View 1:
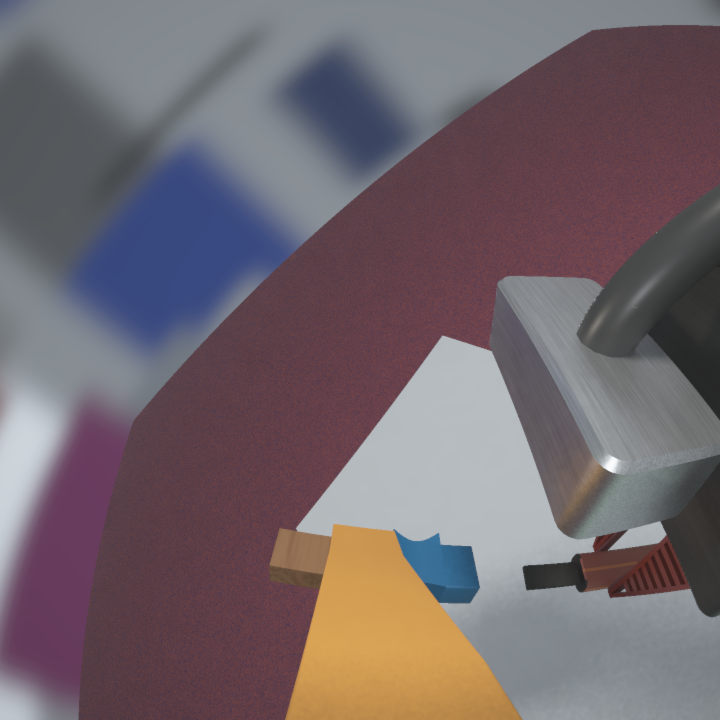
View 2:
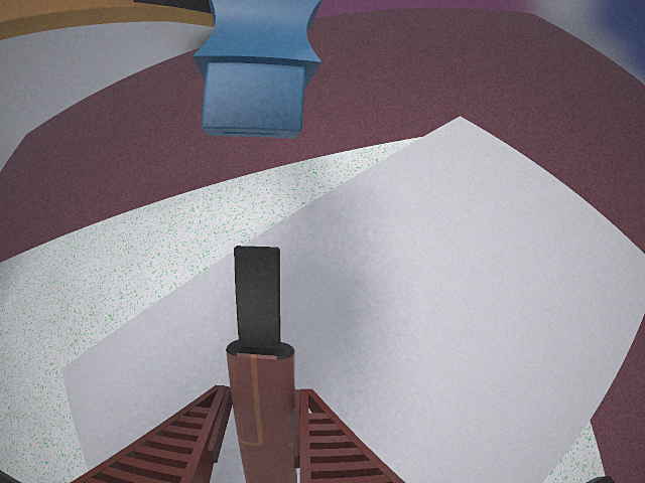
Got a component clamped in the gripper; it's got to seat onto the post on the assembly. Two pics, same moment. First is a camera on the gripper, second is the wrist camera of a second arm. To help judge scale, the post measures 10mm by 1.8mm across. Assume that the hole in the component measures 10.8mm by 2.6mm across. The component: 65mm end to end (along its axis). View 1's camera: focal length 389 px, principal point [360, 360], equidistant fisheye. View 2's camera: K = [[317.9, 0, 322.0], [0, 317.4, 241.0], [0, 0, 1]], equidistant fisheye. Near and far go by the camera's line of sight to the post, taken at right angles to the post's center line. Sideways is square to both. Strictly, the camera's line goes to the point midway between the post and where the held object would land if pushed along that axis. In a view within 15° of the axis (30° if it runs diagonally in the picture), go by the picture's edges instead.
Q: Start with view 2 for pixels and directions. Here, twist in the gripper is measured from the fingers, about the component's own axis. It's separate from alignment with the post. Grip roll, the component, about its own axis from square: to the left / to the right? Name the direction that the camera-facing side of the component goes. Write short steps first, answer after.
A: Across its leading end, its midline runs from [204, 132] to [298, 135]
Square in the fingers, that would run from [206, 129] to [292, 137]
So it's rolled about 25° to the left
=> left
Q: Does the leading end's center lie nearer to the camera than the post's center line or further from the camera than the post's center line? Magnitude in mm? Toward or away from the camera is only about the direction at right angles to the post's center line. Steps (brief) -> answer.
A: View 2: leading end at [251, 133], post at [256, 246]
View 1: leading end at [471, 574], post at [524, 577]
Let g be the gap along the axis, d the offset away from view 2's camera, and s the offset to the right in view 2
s ≈ -1.3 mm
In view 2 it looks 21.8 mm out along the axis: 0.98 g + 0.18 d = 21.8
In view 1 it looks -1.9 mm across the axis (down is positive): 0.57 d - 0.82 s = -1.9
Solving: g = 23.2 mm, d = -5.2 mm
=> 5.2 mm nearer
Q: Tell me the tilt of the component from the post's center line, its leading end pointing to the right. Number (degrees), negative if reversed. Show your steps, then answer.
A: Leading end at [251, 133]
20 mm back along its center line: [259, 39]
If it were straight, that would be at [257, 40]
The difference has a component of 2.0 px to the right
At about 4.93 px/mm, that's 2.0 / 4.93 = 0.4 mm
Its tail end leans asin(0.4 / 20) = 1° that way, so its leading end points to the left
=> -1
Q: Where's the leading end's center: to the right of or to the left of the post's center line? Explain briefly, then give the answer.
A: Leading end at [251, 133], post at [256, 246]
Gap along the axis ≈ 23.1 mm
Pushed straight on, it lands at [250, 251]
Its miss has a component of 6.5 px to the left
Scale that way ≈ 4.84 px/mm
Offset = 6.5 / 4.84 = 1.3 mm
=> left
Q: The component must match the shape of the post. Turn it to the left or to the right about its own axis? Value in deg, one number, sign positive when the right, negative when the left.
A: -14
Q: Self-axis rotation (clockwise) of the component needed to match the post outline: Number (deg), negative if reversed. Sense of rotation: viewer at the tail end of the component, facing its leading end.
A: 14
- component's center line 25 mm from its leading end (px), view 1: [398, 570]
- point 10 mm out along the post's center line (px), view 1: [500, 579]
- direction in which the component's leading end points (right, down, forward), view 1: [0.99, 0.14, 0.01]
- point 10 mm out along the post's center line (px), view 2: [256, 199]
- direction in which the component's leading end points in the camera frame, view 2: [-0.05, 0.98, 0.18]
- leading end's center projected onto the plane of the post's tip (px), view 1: [531, 572]
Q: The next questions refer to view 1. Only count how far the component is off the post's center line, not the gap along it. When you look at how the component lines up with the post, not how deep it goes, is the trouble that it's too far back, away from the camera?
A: No
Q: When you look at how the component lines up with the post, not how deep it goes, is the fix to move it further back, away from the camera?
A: Yes
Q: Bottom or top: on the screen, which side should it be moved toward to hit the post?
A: bottom
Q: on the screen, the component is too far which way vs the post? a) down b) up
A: b
